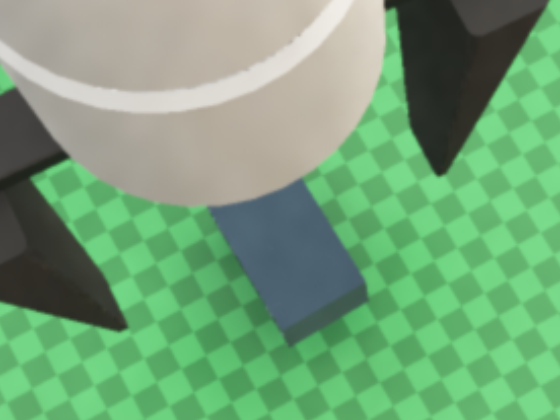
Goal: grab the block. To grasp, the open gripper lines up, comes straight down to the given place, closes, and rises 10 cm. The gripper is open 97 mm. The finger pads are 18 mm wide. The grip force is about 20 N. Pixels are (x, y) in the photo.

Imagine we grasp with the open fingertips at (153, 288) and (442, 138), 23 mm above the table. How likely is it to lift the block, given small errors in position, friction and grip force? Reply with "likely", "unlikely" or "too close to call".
too close to call
